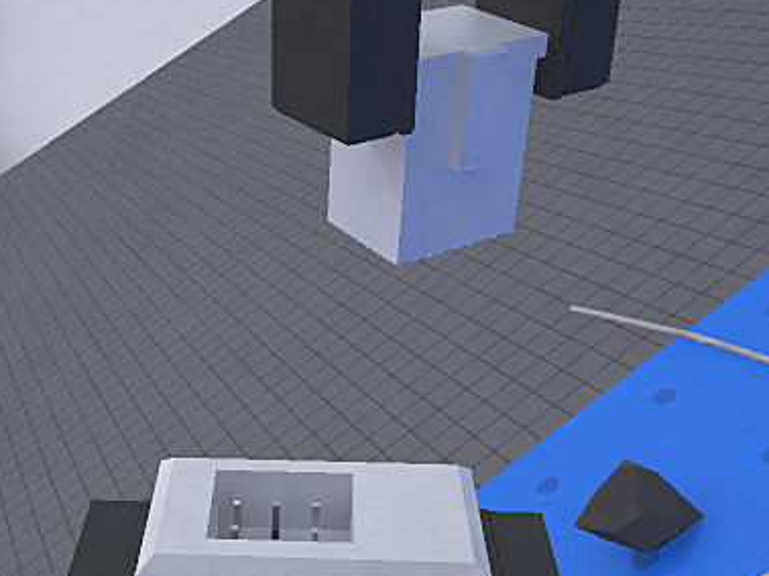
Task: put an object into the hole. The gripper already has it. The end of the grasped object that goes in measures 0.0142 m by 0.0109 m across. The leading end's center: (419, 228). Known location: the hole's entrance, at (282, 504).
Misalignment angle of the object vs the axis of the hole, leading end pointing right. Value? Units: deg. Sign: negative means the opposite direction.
-1.3
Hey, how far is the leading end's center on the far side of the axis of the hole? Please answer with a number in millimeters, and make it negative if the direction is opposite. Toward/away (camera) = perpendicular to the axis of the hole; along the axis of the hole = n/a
6.7
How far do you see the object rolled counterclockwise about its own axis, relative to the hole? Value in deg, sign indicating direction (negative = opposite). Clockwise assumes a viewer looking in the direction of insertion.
35.0
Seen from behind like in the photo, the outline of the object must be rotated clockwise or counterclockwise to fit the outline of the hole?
clockwise
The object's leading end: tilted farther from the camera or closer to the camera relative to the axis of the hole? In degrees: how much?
Farther, 2.2°
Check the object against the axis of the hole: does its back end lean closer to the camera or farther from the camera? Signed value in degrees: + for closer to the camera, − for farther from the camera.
2.2
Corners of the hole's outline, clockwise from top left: (216, 469), (353, 473), (355, 543), (205, 538)
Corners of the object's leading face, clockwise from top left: (327, 223), (439, 193), (513, 233), (396, 268)
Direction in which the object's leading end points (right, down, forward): [-0.01, 0.87, 0.49]
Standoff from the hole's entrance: 28.9 mm
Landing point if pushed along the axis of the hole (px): (404, 472)
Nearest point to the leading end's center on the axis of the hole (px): (282, 253)
